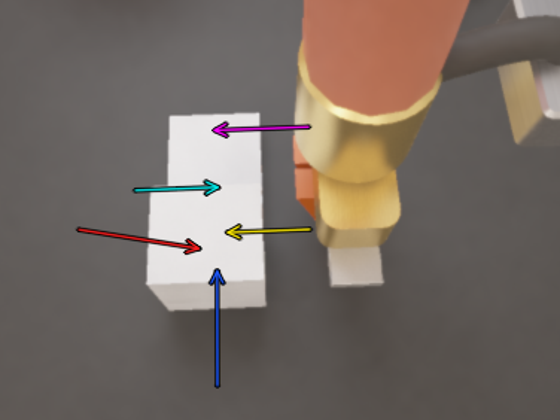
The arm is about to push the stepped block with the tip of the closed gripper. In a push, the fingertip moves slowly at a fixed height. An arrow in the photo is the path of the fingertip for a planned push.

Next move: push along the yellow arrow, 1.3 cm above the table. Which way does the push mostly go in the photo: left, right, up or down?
left

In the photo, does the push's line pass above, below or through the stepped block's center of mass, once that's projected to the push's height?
Through it

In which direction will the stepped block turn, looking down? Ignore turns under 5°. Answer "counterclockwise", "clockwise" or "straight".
straight
